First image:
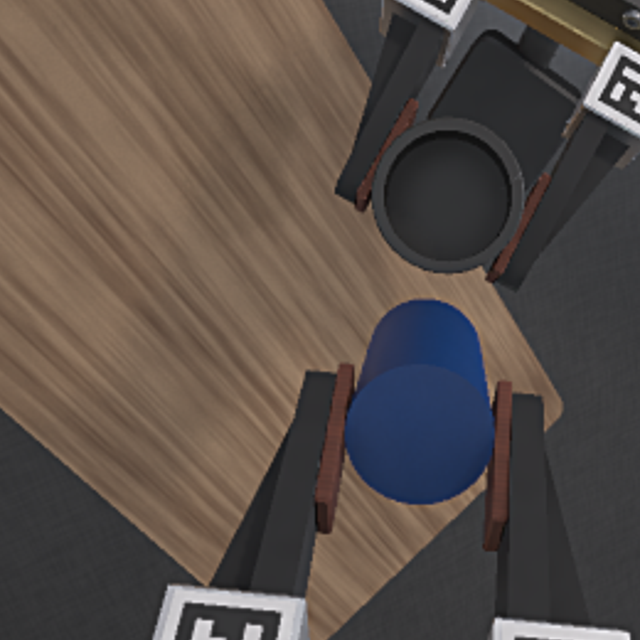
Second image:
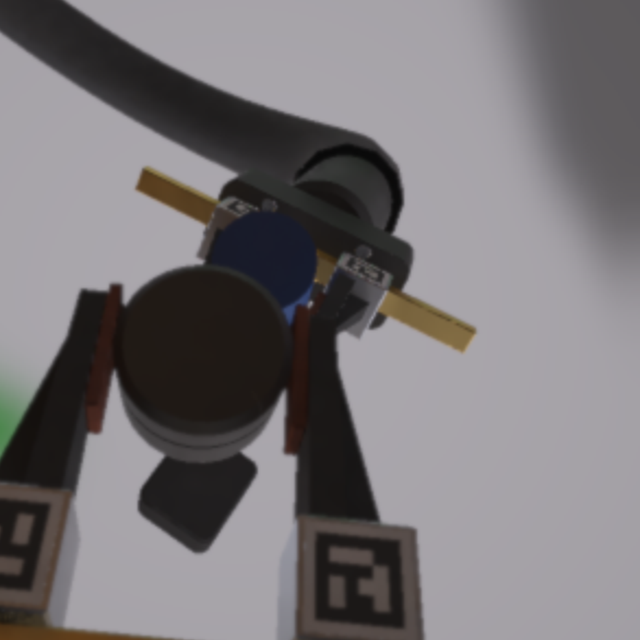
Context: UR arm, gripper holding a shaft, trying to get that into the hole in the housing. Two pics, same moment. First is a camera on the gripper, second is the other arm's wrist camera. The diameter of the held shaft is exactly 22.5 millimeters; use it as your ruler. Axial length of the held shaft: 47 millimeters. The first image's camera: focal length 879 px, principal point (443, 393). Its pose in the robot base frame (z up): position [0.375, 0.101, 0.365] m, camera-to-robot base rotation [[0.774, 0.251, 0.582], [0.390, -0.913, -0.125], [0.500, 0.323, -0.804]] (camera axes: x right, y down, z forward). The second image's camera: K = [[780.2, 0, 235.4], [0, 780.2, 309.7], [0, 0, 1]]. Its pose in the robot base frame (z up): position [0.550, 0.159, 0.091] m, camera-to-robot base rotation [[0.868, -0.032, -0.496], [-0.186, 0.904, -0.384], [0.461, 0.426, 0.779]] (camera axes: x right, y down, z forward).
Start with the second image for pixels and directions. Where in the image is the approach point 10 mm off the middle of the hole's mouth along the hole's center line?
(197, 398)

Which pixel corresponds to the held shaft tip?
(264, 260)

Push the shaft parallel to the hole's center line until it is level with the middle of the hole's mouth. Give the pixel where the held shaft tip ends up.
(265, 255)

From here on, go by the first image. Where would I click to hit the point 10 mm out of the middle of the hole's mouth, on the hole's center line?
(448, 191)

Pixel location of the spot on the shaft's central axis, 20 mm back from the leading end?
(423, 382)

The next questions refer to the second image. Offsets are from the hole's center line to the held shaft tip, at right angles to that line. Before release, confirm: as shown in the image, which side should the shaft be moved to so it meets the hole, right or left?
Left

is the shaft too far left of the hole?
no

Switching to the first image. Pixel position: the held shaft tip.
(425, 353)

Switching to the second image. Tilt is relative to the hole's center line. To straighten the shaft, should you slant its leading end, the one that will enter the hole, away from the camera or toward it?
away

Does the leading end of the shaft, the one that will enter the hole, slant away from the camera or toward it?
toward

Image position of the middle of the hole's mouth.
(199, 384)

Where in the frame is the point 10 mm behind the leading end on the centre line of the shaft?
(263, 273)

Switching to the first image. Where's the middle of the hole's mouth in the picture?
(448, 196)

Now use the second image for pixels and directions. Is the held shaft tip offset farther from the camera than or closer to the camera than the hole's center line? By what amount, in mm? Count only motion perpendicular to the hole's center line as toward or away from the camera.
30.4 mm farther

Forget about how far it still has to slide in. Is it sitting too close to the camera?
No

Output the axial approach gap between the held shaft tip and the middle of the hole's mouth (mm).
2.5

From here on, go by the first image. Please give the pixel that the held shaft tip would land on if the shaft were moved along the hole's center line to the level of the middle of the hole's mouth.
(425, 352)

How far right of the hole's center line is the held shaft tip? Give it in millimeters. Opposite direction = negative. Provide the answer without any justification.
-4.6

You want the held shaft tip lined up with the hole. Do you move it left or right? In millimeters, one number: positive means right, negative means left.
4.6
